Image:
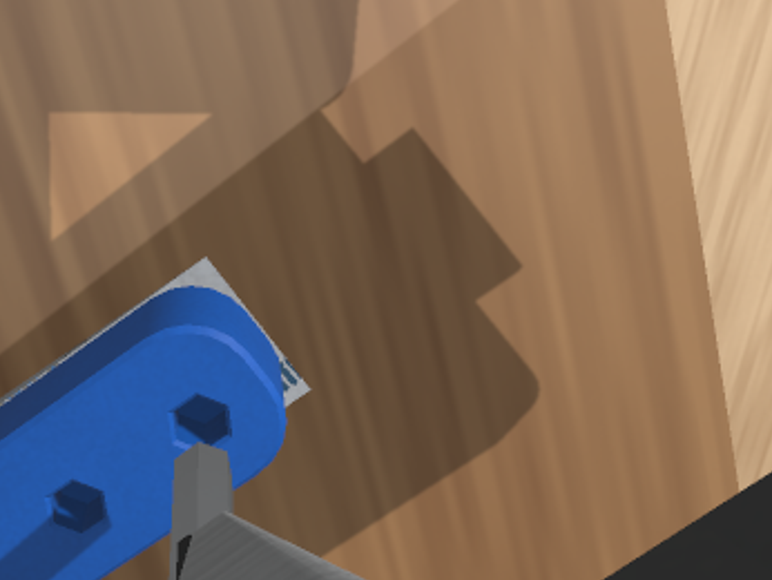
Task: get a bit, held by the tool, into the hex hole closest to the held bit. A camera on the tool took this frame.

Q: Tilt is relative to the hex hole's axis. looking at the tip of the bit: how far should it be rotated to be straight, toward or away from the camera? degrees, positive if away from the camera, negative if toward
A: +2°
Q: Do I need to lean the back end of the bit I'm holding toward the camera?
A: Yes.
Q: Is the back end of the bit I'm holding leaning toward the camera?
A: No.
